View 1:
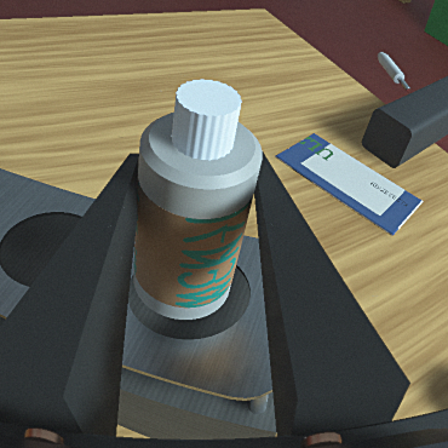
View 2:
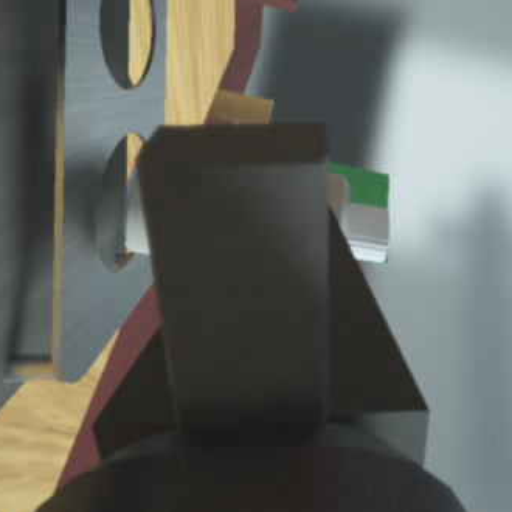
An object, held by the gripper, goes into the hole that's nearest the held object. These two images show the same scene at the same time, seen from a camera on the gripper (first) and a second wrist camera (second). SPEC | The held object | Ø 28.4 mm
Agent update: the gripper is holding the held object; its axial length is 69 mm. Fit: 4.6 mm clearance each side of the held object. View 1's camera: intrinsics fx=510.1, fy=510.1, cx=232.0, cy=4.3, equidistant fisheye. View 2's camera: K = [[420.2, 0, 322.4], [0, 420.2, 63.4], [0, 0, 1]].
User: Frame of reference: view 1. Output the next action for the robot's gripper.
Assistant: Tilt the object's rear end 7° to the left and 5° further from the camera, pivoting on its leading end. Then slide it straight in.

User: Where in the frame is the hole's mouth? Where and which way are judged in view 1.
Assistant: (188, 290)

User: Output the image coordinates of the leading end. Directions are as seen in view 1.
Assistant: (181, 284)

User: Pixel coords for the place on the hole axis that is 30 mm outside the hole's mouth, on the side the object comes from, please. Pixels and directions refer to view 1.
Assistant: (185, 222)

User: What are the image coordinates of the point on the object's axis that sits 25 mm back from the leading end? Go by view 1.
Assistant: (189, 231)

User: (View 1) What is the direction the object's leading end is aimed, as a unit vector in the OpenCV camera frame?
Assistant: [-0.15, 0.91, 0.38]

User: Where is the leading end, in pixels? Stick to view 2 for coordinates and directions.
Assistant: (143, 196)

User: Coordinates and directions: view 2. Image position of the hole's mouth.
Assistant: (128, 198)

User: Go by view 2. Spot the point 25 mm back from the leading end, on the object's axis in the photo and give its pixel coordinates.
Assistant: (231, 210)

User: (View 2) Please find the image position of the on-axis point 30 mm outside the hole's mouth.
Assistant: (233, 199)

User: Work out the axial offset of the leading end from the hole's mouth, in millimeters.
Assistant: 5.2

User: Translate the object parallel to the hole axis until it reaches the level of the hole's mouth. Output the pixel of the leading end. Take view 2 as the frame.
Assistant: (125, 196)

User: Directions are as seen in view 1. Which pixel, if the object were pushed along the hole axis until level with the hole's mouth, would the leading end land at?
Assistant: (182, 294)
